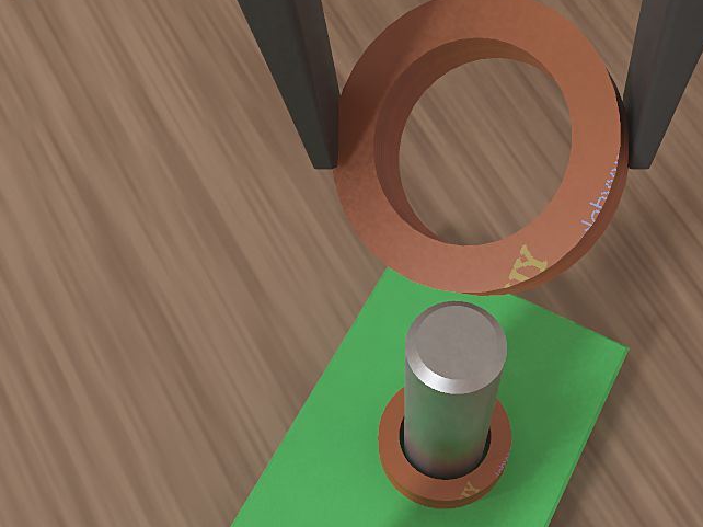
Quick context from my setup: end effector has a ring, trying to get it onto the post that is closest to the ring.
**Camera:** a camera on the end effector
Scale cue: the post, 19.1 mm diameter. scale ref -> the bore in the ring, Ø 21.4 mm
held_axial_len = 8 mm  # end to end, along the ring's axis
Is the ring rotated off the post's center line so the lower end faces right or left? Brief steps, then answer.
Lower end at (489, 155)
10 mm back along its center line: (463, 137)
If it were straight, that would be at (497, 97)
The difference has a component of 29.0 px left
At about 9.88 px/mm, that's 29.0 / 9.88 = 2.9 mm
Its back end leans asin(2.9 / 10) = 17° that way, so its lower end points right
So: right
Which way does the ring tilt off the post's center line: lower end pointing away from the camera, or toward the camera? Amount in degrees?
away, 27°
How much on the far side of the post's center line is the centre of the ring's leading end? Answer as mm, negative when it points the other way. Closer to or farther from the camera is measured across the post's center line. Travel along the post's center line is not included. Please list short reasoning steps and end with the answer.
Lower end at (489, 155), post at (456, 342)
Gap along the axis ≈ 75.4 mm
Pushed straight on, it lands at (455, 401)
Its miss has a component of 58.7 px toward the camera
Scale that way ≈ 5.05 px/mm
Offset = 58.7 / 5.05 = 11.6 mm
So: -11.6
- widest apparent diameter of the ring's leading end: 285 px
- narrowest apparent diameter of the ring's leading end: 266 px
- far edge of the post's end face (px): (461, 306)
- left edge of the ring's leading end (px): (360, 143)
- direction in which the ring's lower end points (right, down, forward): [0.28, 0.00, 0.96]
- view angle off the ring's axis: 19°
